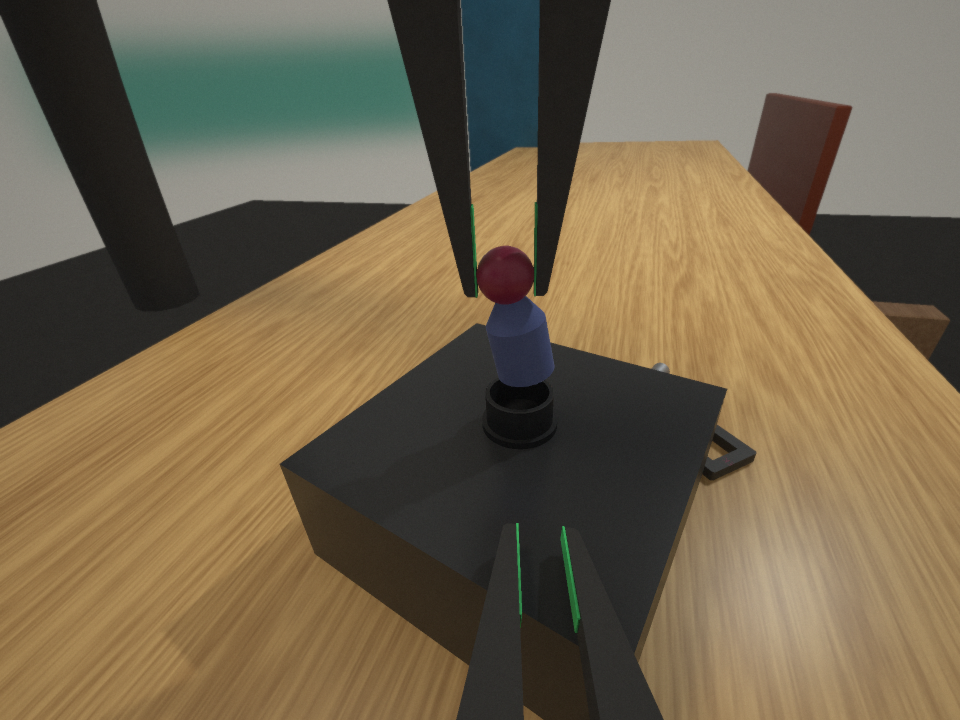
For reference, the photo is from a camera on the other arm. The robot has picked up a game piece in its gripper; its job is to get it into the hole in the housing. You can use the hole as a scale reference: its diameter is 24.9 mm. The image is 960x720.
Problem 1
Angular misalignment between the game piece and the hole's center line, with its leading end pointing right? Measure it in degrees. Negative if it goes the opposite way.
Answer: 10

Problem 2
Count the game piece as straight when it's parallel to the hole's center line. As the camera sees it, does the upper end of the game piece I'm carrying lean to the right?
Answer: No
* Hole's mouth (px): [519, 391]
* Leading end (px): [526, 370]
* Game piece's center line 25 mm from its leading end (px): [514, 316]
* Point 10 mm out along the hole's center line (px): [519, 371]
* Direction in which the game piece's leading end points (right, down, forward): [0.23, 0.82, 0.52]
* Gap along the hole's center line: 10.4 mm
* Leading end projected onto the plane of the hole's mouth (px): [526, 391]
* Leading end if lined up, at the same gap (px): [519, 370]
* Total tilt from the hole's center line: 11 degrees
